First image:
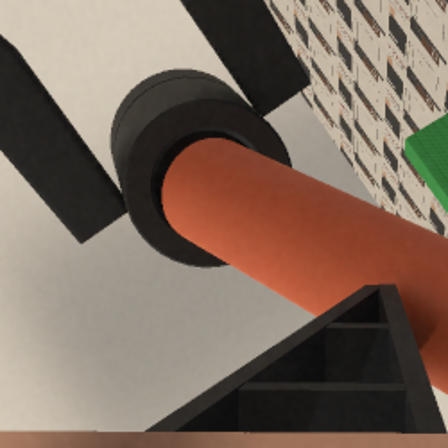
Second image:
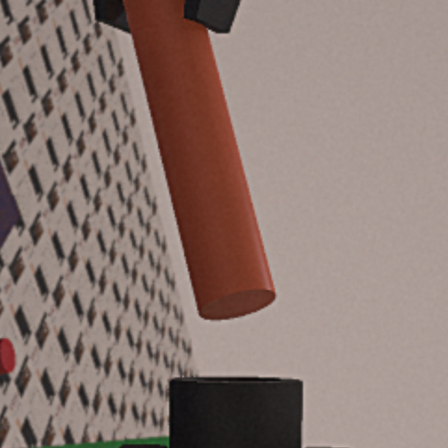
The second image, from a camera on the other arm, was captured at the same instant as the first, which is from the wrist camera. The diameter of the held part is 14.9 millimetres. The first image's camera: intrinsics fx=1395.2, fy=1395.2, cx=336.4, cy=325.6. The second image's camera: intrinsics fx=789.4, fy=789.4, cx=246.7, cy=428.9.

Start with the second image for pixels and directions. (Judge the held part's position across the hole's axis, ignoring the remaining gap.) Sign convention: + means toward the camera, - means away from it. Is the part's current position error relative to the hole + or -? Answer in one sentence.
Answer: The error is +.
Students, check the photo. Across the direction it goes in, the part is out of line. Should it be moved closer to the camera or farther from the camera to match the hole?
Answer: Farther
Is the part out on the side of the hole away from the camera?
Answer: No
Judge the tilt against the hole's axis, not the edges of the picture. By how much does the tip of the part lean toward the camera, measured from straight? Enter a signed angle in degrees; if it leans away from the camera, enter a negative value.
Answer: 16°
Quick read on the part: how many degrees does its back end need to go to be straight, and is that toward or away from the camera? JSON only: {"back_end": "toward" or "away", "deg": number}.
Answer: {"back_end": "toward", "deg": 16}
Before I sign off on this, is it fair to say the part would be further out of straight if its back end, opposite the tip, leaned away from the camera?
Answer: Yes
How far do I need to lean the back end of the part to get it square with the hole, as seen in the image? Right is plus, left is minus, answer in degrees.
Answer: 14°
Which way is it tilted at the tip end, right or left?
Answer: right
